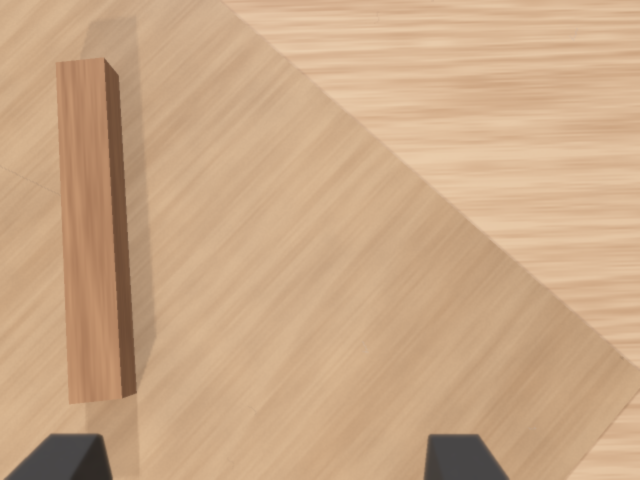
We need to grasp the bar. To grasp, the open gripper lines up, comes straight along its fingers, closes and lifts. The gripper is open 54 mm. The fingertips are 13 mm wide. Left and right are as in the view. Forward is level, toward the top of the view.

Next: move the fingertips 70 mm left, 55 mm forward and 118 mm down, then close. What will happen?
It's held firmly, and lifts cleanly.

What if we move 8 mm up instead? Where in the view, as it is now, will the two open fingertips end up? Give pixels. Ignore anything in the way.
(89, 469) and (434, 469)
